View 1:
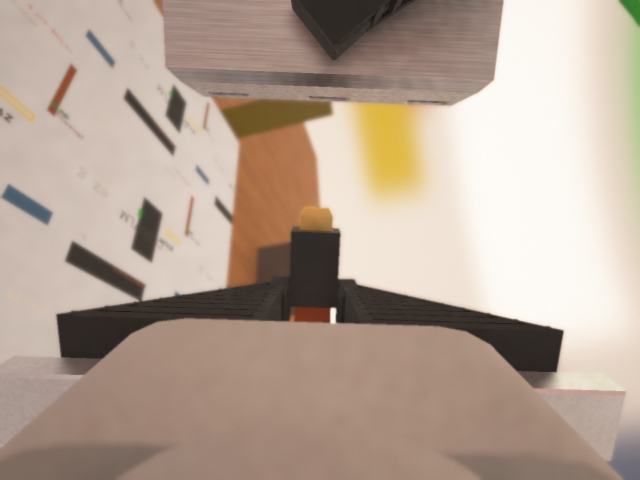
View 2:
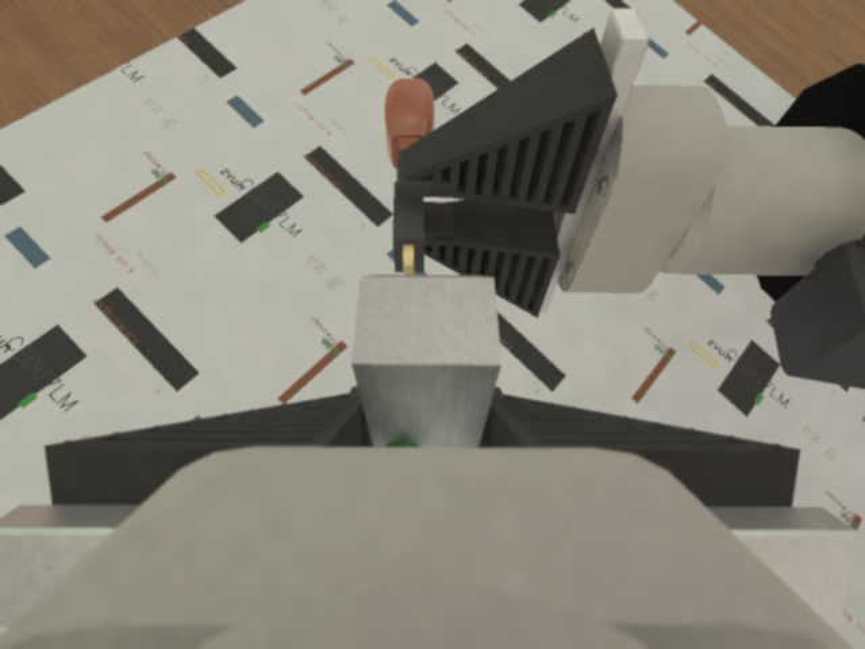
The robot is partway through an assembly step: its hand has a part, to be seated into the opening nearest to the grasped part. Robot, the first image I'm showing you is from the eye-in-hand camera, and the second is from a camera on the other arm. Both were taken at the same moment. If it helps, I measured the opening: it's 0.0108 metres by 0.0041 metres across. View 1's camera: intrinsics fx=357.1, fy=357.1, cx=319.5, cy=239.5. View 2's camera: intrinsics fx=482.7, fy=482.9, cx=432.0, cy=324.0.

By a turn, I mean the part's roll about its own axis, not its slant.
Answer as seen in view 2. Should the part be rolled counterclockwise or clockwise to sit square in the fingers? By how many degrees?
0.0°
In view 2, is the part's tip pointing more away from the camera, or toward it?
toward
